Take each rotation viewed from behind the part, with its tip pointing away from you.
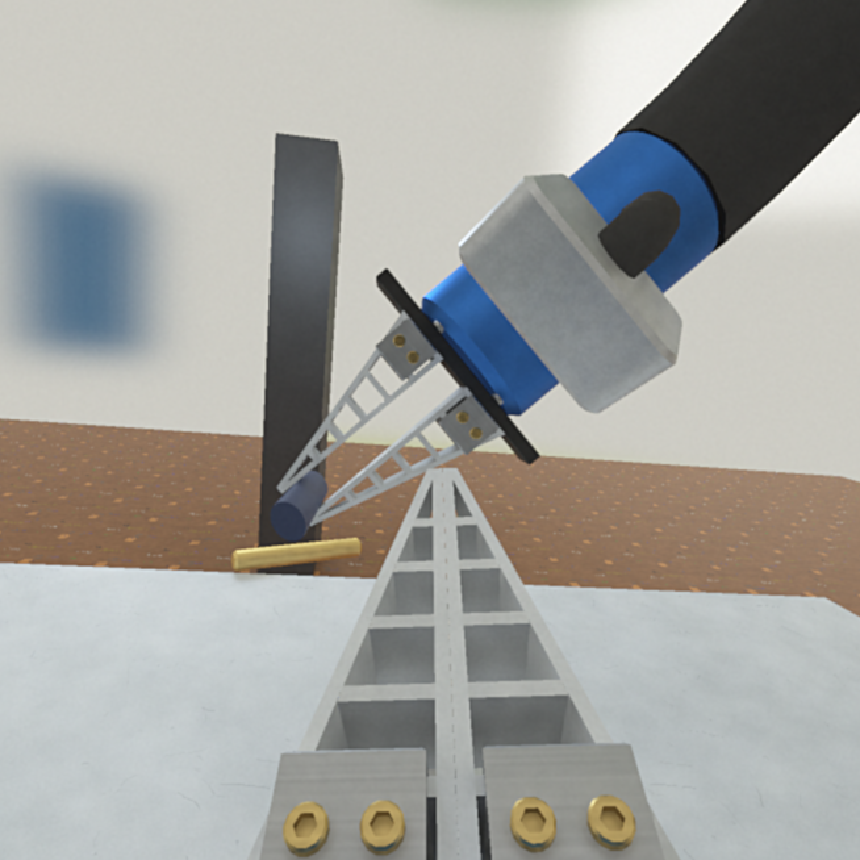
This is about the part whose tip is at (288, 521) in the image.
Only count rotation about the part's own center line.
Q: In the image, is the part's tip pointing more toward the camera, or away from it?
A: toward
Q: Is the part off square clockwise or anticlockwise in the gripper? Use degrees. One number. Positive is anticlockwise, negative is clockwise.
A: +8
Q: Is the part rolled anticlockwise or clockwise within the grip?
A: anticlockwise
